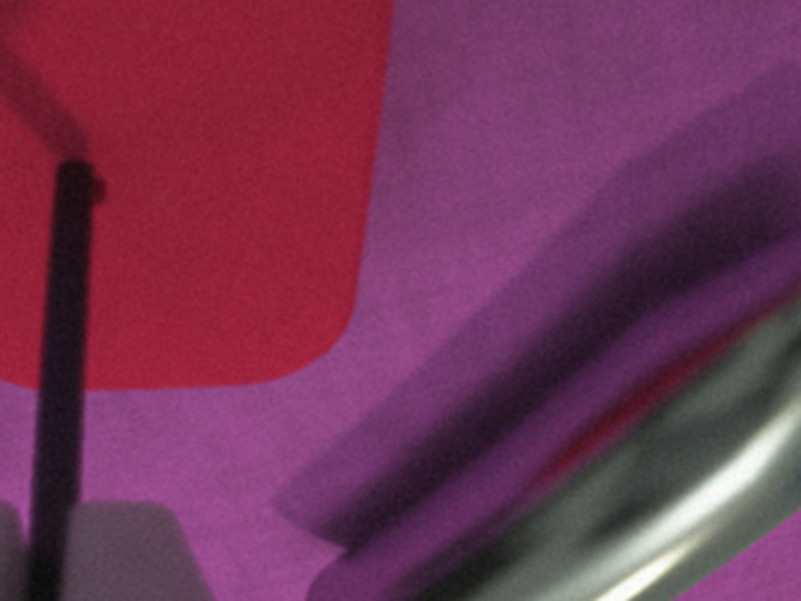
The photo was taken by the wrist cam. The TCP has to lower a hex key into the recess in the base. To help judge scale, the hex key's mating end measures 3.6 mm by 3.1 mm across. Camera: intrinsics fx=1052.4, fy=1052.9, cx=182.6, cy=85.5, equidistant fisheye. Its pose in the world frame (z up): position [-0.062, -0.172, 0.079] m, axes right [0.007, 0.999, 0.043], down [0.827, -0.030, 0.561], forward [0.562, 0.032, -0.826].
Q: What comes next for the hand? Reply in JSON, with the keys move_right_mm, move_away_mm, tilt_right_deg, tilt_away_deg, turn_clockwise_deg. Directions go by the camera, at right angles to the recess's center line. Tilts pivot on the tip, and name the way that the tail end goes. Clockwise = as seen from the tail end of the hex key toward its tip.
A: {"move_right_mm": 0.7, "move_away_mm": 3.7, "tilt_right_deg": 0, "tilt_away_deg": -12, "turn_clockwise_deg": 0}
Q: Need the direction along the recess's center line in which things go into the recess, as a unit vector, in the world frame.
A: [0.00, 0.00, -1.00]
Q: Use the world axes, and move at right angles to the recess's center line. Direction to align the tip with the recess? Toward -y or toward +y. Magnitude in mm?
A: 0.2 mm +y
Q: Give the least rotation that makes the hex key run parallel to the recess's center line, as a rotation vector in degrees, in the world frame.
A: [-2, -12, 0]
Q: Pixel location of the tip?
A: (75, 169)
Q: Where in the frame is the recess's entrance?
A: (82, 191)
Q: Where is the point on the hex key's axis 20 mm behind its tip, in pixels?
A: (61, 390)
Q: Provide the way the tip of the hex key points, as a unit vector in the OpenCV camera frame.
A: [-0.01, -0.72, 0.70]
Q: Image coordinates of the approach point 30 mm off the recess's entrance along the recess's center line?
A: (70, 491)
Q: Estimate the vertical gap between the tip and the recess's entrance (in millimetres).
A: 1.7
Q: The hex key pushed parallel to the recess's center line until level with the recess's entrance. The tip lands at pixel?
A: (76, 155)
